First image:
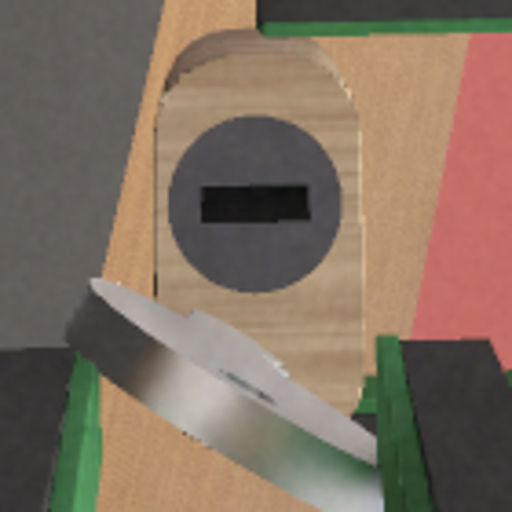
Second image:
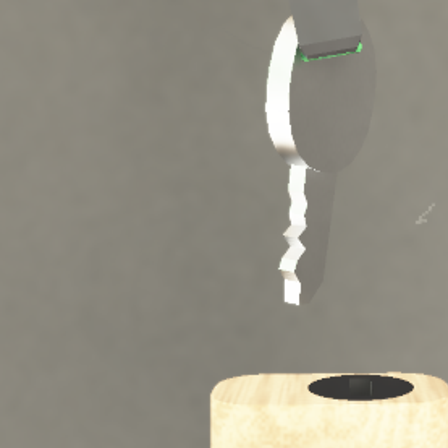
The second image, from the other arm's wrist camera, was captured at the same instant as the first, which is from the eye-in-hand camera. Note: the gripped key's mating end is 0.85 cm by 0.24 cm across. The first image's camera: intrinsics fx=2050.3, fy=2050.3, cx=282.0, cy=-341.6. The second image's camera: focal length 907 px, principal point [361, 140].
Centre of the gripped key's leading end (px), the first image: [232, 346]
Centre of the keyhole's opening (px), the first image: [255, 203]
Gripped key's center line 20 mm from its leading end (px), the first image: [233, 379]
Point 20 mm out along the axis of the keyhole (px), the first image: [258, 253]
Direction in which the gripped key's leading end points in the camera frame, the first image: [-0.03, 0.22, 0.98]
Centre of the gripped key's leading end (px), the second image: [297, 302]
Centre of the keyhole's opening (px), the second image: [360, 387]
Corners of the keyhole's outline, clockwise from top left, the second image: [349, 379], [370, 379], [373, 395], [350, 395]
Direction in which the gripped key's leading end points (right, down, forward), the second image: [-0.13, 0.99, -0.03]
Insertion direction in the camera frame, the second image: [0.00, 1.00, -0.03]
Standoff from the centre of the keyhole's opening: 11.2 mm
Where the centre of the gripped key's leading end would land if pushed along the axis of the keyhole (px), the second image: [297, 384]
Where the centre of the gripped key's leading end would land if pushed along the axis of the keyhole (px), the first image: [232, 312]
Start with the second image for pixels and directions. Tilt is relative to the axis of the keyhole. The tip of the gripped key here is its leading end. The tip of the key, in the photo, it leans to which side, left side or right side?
left
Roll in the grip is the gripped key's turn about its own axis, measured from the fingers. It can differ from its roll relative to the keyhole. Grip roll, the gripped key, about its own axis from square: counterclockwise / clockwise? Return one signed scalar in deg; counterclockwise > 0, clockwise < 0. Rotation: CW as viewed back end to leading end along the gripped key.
-31
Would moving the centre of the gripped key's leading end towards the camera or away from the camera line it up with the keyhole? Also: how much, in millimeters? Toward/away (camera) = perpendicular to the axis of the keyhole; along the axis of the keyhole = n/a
2.0 mm towards
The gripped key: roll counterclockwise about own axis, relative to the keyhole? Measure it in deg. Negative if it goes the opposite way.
-31
